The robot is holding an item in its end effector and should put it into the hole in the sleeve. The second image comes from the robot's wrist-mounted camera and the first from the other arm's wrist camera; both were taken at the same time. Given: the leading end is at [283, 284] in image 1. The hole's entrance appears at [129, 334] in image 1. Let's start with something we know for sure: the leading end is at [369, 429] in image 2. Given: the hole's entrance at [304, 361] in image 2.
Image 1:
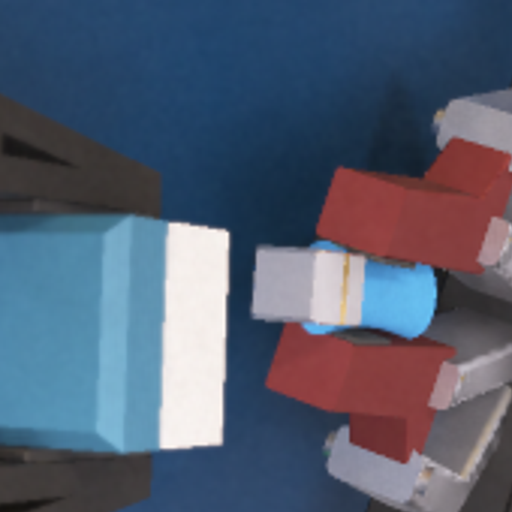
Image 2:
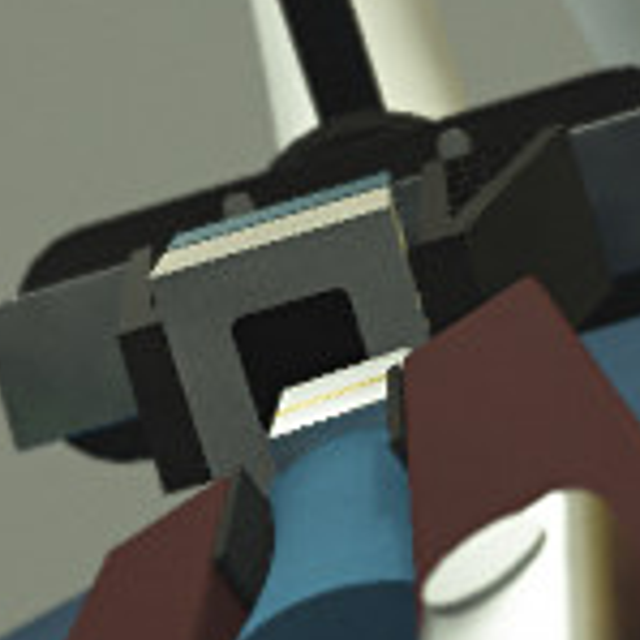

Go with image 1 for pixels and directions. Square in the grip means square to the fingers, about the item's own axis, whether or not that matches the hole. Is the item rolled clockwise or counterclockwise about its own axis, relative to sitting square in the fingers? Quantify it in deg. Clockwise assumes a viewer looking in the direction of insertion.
Clockwise, 14.4°
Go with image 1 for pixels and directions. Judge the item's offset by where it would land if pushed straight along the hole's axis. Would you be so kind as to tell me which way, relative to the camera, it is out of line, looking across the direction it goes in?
Toward the camera
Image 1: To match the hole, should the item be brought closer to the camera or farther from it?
Farther
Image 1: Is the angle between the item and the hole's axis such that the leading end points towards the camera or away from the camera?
Away
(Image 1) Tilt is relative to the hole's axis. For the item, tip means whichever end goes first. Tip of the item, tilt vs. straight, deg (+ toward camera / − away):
-2.2°
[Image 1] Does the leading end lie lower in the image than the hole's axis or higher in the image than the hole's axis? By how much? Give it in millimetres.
Higher, 6.7 mm
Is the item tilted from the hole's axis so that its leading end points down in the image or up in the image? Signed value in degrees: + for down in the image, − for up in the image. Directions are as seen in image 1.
0.2
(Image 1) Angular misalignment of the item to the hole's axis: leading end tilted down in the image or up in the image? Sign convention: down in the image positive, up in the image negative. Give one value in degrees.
0.2
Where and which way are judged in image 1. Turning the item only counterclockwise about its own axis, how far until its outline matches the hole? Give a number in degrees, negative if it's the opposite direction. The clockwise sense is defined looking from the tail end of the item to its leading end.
-2.8
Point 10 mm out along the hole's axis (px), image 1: [170, 335]
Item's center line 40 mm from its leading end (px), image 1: [398, 295]
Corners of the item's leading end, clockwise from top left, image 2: [293, 393], [404, 355], [444, 465], [333, 503]
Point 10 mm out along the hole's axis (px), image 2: [299, 389]
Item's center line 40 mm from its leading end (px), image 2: [353, 628]
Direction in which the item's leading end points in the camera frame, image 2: [0.05, -0.09, 0.99]
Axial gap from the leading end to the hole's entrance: 37.1 mm
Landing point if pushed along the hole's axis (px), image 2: [372, 314]
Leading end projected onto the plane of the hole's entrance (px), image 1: [151, 269]
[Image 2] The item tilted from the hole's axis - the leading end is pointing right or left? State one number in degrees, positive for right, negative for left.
0.5
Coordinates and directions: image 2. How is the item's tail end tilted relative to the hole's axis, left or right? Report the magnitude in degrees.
Left, 0.5°
